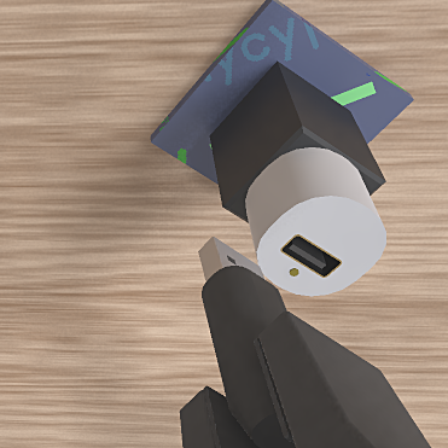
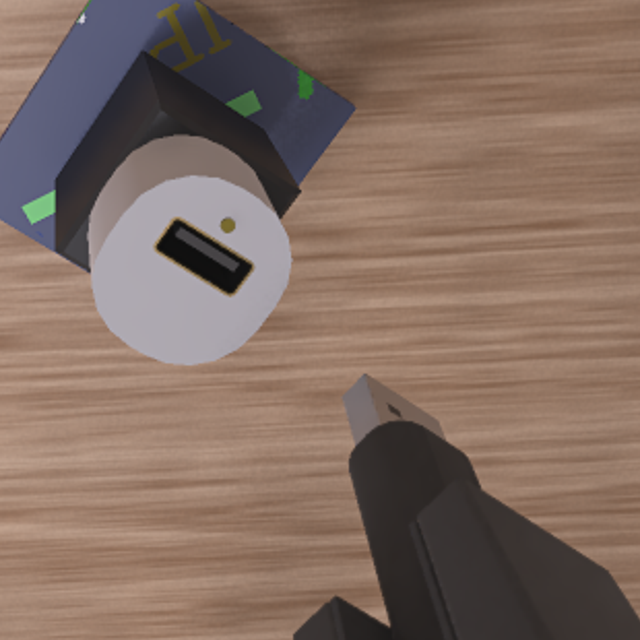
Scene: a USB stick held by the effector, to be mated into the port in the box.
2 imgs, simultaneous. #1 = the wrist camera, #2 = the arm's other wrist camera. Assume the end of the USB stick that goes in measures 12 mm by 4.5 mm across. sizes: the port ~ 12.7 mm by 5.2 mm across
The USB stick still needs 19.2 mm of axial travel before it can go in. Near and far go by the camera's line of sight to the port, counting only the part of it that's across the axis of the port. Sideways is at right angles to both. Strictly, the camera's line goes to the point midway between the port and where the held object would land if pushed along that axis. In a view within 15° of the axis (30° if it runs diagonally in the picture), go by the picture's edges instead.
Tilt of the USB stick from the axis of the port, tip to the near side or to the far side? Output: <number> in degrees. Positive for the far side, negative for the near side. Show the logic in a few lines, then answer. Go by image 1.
If it were straight, the USB stick would be seen about 38° from end-on
It's seen about 34° from end-on
Its rear end leans 38 - 34 = 4° to the near side, so its tip points to the far side
Answer: 4
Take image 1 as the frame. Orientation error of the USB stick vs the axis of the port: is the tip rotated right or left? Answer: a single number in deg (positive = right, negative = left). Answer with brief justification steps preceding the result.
Tip at (229, 258)
20 mm back along its center line: (249, 322)
If it were straight, that would be at (241, 330)
The difference has a component of 9.7 px right
At about 5.98 px/mm, that's 9.7 / 5.98 = 1.6 mm
Its rear end leans asin(1.6 / 20) = 5° that way, so its tip points left
Answer: -5
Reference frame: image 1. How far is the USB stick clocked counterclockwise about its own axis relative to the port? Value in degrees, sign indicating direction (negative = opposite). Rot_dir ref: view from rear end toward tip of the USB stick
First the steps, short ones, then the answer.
Across its tip, its midline runs from (221, 266) to (236, 250)
Matched to the port, that would run from (221, 267) to (236, 250)
So it's rolled about 2° clockwise
Answer: -2
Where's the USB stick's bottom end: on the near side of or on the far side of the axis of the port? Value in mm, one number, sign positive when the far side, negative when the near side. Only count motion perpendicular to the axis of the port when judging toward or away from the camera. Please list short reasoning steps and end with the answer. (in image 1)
Image 1: tip at (229, 258), port at (311, 256)
Image 2: tip at (390, 408), port at (204, 257)
Let g be the gap along the axis, d the offset away from image 1's camera, and s the offset to the right in image 1
s ≈ -15.9 mm
In image 1 it looks -3.4 mm out along the axis: 0.63 g + 0.77 d + 0.05 s = -3.4
In image 2 it looks 24.7 mm out along the axis: 0.37 g - 0.93 d + 0.01 s = 24.7
Solving: g = 19.2 mm, d = -19.1 mm
Answer: -19.1
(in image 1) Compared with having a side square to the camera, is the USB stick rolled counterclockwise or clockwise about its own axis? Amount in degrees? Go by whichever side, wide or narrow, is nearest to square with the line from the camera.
counterclockwise, 35°
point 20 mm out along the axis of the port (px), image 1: (330, 318)
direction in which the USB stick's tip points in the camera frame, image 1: [0.05, -0.46, 0.88]
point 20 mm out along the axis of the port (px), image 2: (223, 316)
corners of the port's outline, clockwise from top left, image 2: (176, 217), (254, 265), (231, 296), (153, 248)
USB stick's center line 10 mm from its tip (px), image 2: (406, 455)
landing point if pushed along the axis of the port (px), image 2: (355, 343)
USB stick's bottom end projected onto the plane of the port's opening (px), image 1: (219, 203)
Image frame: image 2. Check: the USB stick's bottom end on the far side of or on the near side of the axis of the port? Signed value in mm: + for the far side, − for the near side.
20.6
